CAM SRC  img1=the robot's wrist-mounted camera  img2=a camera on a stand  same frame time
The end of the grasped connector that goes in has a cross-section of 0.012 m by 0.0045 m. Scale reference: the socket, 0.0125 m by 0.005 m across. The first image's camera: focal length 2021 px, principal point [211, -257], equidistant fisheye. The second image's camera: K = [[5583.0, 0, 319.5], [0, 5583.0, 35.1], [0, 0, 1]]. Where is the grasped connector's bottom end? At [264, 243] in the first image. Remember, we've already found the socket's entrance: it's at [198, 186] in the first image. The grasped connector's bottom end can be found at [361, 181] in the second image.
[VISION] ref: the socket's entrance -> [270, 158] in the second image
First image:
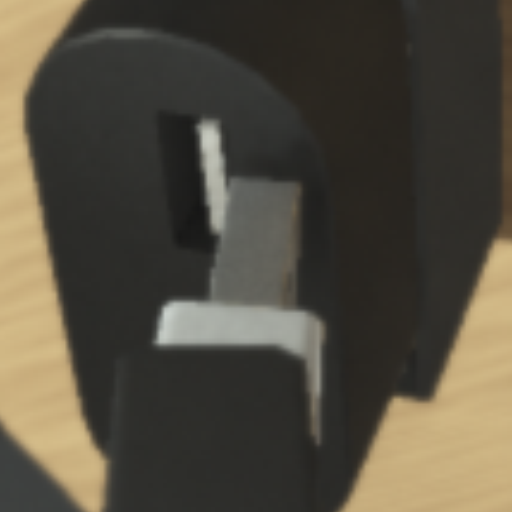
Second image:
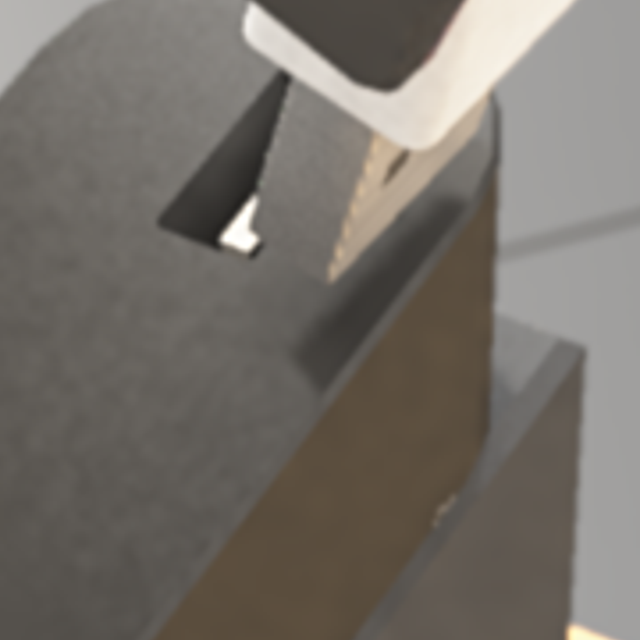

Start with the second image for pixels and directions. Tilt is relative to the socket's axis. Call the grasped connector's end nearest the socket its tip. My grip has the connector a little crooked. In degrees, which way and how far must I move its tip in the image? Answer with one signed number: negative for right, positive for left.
-11°
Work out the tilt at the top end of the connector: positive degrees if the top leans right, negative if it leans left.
+11°
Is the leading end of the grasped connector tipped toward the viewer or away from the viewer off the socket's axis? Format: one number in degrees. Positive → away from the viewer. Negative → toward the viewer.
8
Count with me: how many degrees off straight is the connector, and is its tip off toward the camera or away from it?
8 degrees, away from the camera.
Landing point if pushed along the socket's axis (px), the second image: [361, 222]
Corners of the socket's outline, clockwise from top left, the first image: [154, 109], [224, 121], [240, 259], [173, 246]
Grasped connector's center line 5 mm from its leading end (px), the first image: [255, 298]
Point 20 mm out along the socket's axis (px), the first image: [78, 398]
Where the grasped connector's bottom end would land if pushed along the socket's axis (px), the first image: [277, 218]
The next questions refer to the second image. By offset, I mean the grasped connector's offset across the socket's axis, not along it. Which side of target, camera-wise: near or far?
Near.
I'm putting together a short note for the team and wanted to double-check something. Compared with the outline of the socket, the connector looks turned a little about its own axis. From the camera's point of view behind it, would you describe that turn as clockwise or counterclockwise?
Clockwise
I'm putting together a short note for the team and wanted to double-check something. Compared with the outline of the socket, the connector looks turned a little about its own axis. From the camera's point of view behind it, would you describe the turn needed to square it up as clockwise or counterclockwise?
Counterclockwise
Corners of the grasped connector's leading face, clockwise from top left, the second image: [395, 75], [478, 130], [326, 290], [242, 232]
